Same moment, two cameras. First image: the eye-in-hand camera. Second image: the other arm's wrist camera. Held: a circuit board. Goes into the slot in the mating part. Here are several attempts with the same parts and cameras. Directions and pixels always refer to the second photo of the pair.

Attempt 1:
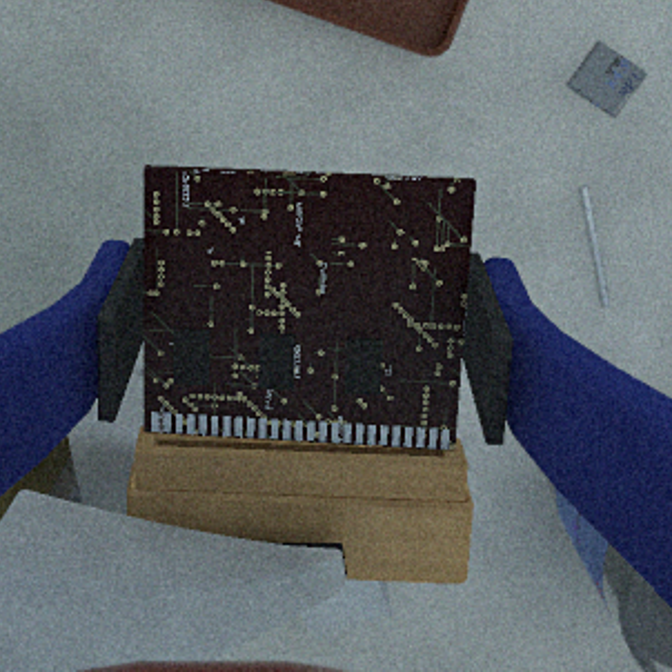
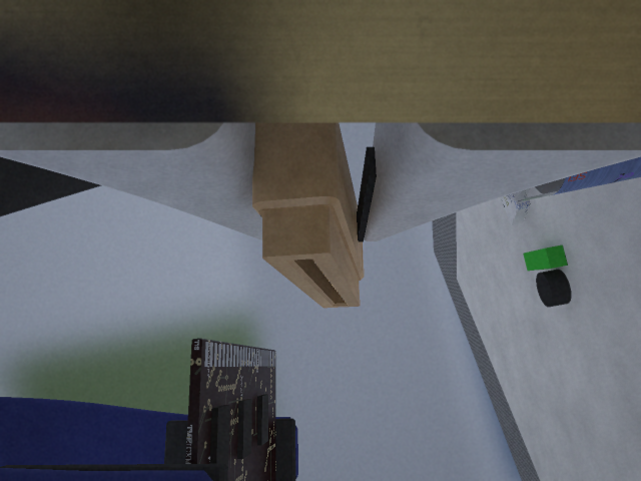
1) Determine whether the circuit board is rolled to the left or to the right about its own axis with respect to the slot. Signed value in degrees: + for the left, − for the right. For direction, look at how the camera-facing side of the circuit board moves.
-2.4

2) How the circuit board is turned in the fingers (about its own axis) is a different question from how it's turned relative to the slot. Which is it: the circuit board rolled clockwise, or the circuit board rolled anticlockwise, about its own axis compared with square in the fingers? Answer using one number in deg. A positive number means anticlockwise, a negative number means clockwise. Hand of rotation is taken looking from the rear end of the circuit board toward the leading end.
0.0

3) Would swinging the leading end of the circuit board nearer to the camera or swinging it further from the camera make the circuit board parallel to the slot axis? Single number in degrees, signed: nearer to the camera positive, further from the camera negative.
0.0

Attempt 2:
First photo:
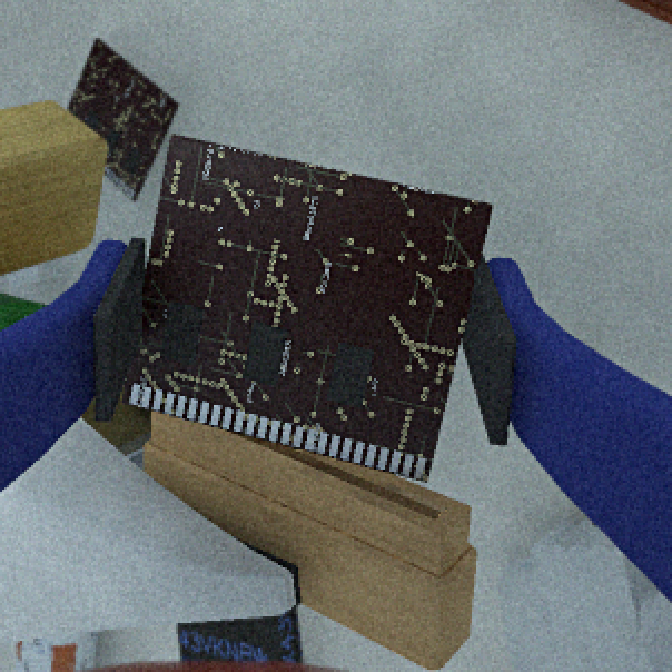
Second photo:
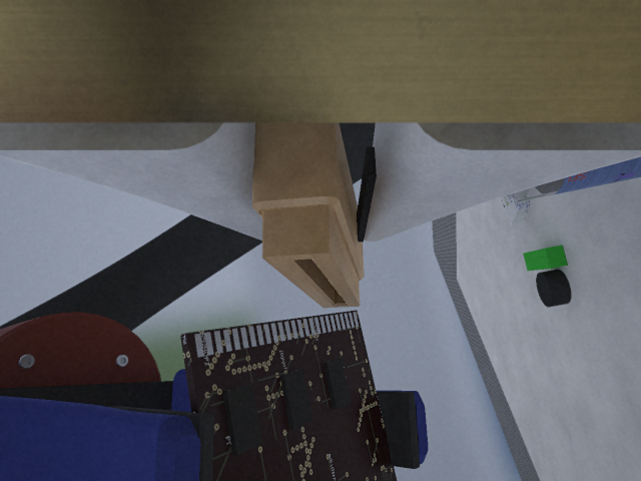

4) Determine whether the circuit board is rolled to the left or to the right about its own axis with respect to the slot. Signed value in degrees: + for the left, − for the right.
27.6

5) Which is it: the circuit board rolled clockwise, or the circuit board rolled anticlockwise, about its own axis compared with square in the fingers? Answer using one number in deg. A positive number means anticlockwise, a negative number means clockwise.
-5.8

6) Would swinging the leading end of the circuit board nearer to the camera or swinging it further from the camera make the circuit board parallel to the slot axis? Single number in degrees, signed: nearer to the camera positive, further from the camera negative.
-2.5

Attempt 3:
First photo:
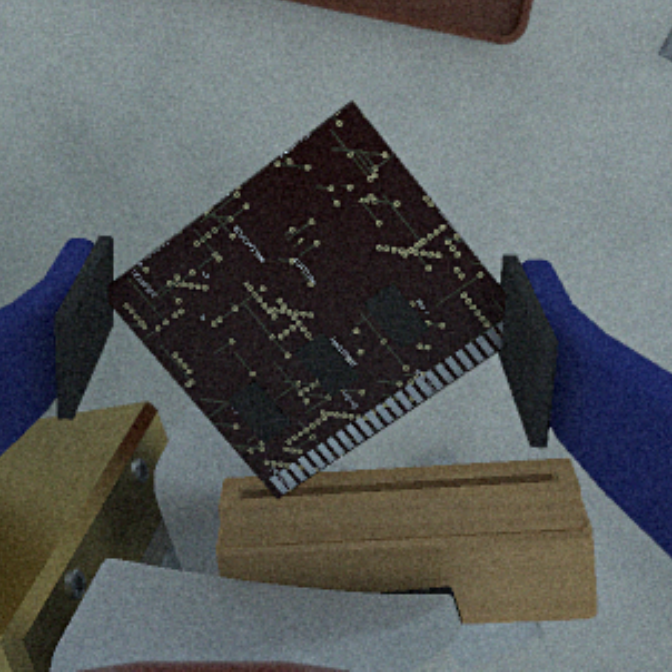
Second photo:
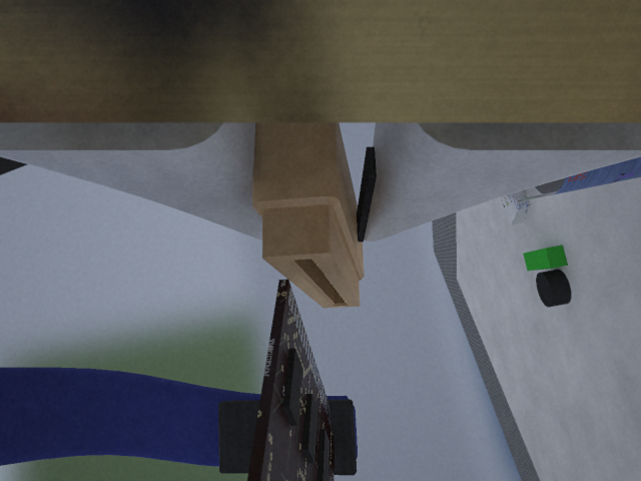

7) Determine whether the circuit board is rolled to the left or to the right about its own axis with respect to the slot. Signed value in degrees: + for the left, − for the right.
1.3

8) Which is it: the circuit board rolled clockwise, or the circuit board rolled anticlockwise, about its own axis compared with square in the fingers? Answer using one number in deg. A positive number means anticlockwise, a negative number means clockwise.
-0.6

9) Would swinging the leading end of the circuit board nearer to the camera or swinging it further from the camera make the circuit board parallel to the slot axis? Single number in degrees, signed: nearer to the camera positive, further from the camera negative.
31.4

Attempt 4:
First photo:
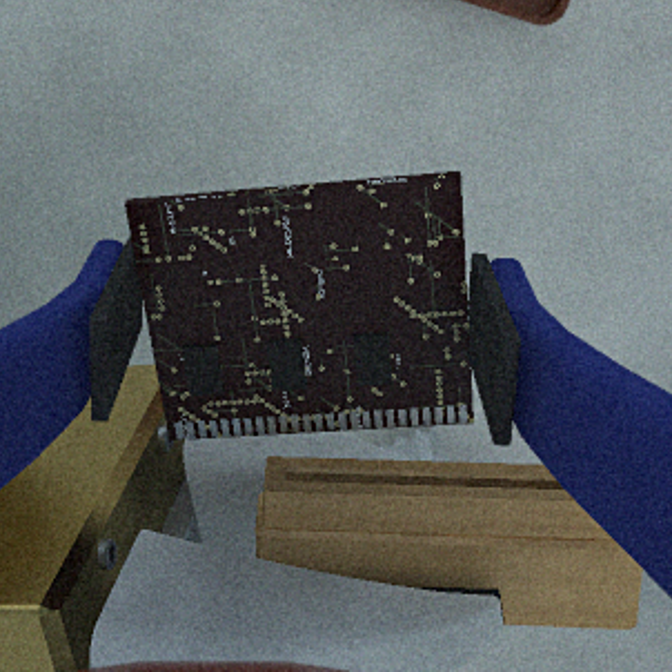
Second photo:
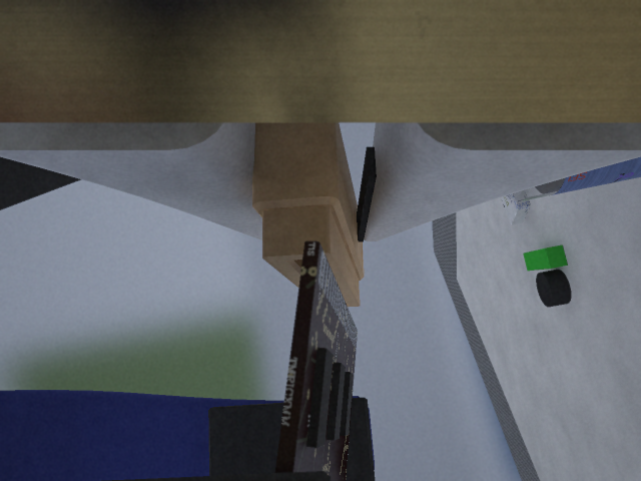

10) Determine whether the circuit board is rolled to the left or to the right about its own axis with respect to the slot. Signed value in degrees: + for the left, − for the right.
0.0

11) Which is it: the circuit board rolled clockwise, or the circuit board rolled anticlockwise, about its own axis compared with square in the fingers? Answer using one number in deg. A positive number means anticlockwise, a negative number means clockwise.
0.6

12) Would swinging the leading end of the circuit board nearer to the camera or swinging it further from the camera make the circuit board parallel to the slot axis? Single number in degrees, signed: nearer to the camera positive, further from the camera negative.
4.9

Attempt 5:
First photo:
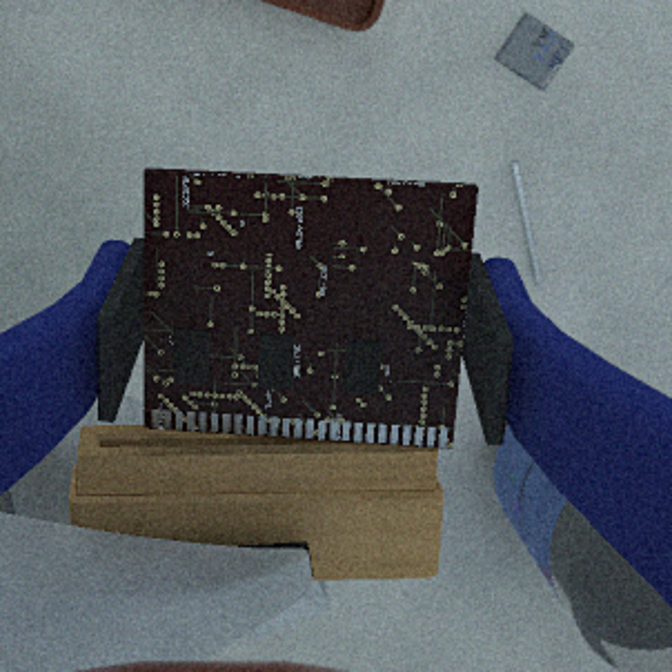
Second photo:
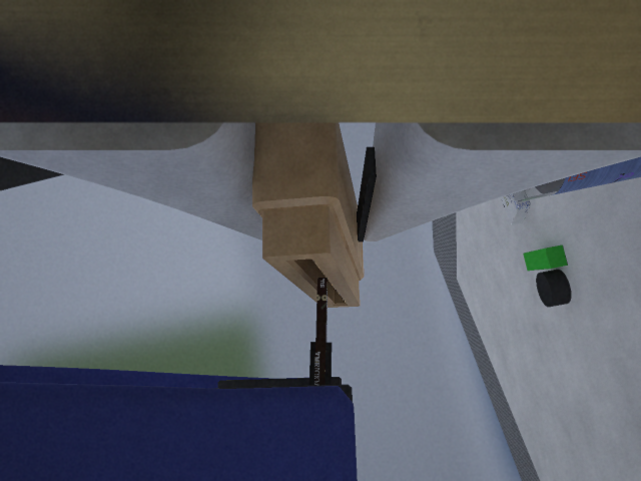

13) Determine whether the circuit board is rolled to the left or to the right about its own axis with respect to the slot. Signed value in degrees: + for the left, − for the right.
-8.0

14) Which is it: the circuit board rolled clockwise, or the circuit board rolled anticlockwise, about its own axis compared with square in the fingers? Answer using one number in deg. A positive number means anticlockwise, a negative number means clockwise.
0.0

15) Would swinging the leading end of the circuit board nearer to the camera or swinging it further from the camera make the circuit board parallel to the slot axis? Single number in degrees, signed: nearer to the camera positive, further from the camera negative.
-0.5
